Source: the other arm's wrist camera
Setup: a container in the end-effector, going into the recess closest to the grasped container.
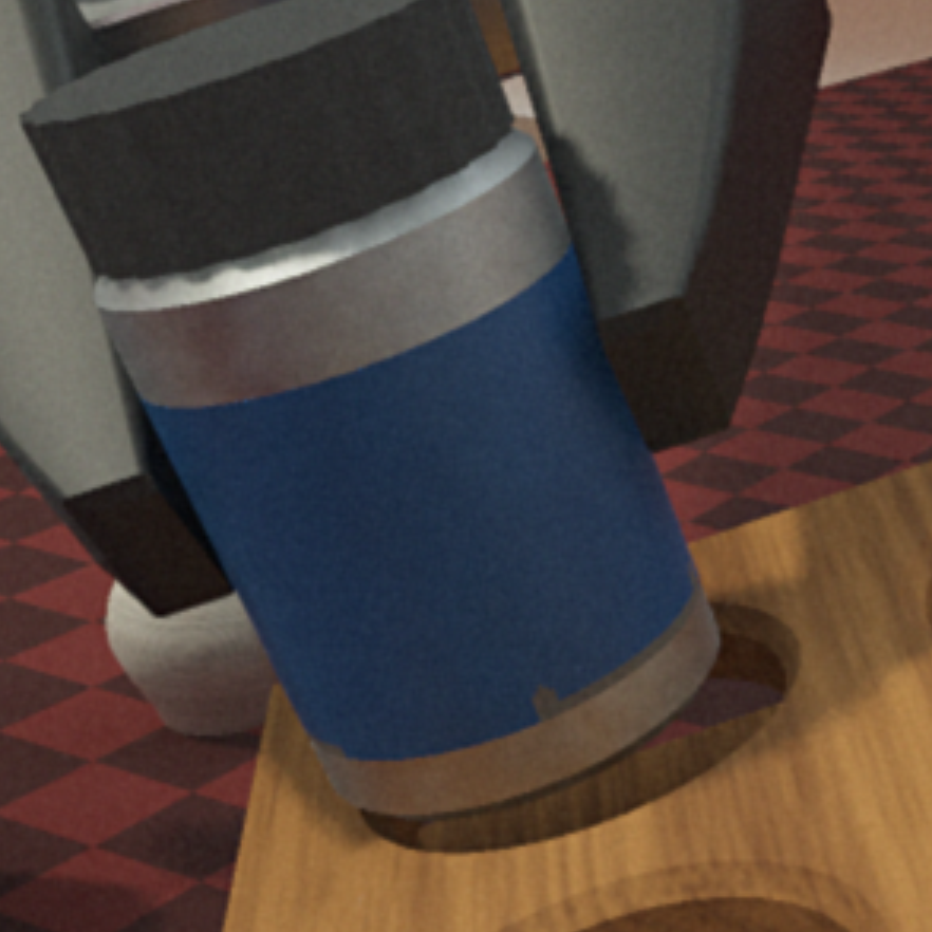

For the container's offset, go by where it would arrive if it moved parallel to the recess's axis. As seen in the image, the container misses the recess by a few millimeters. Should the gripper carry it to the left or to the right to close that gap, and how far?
To the right, 4 mm
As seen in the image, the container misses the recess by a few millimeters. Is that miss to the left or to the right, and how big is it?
To the left, 4 mm
